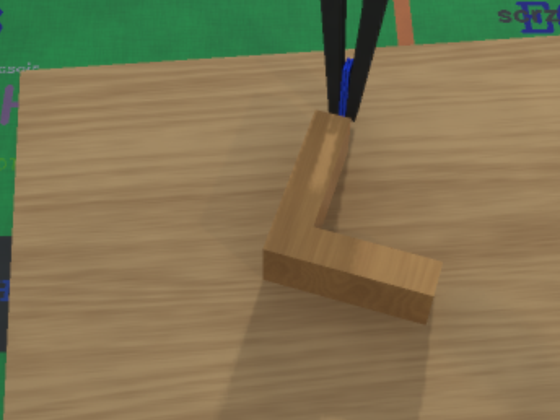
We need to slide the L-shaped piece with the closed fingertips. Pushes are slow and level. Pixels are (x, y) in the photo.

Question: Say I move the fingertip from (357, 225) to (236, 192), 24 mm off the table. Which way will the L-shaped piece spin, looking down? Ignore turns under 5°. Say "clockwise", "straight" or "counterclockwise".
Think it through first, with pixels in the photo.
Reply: In the photo, it goes mostly left.
The center of mass is at (333, 229). Projected to the push's height, it's at (334, 220).
The push's line passes through the center of mass.
Pushing left, through the center of mass, slides it with almost no turn.
Answer: straight
